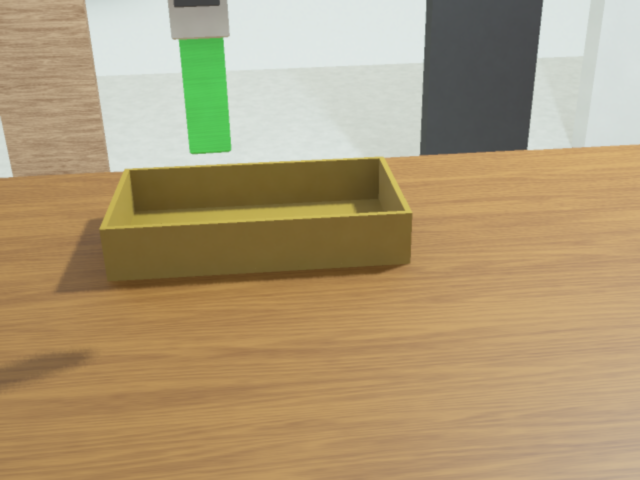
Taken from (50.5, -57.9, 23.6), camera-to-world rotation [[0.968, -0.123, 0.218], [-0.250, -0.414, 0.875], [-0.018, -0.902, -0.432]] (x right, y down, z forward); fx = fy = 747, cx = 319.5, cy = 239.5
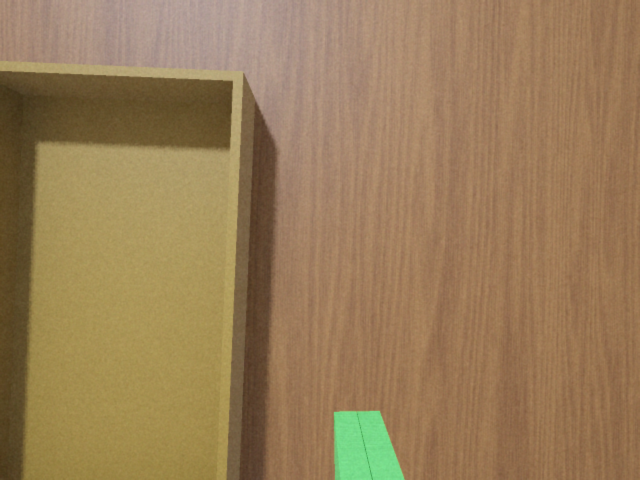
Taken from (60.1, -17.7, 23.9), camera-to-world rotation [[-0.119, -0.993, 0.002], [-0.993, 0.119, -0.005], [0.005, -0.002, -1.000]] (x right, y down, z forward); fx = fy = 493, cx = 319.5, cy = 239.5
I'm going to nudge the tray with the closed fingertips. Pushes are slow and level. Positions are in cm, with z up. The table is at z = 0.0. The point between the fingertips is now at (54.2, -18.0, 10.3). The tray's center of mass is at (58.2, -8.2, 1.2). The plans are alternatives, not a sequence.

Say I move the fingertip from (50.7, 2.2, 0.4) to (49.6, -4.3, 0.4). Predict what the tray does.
It slides, and turns counterclockwise by about 15° (seen from above).

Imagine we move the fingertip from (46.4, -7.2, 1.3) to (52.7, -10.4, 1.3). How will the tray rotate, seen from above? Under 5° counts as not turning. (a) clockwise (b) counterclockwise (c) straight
b

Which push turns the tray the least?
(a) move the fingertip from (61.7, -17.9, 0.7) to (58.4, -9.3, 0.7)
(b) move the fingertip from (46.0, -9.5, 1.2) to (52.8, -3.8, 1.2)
(a)

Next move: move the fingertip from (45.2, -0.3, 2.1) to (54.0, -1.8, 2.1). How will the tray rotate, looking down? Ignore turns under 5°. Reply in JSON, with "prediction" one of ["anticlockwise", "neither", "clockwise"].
{"prediction": "clockwise"}

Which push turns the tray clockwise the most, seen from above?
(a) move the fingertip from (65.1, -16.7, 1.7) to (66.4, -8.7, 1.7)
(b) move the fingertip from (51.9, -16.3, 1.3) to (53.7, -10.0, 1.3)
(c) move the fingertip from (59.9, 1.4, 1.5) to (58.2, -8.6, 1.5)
(b)

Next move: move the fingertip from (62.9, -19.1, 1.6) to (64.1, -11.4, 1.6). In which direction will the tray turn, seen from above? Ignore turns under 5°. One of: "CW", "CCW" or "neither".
CCW
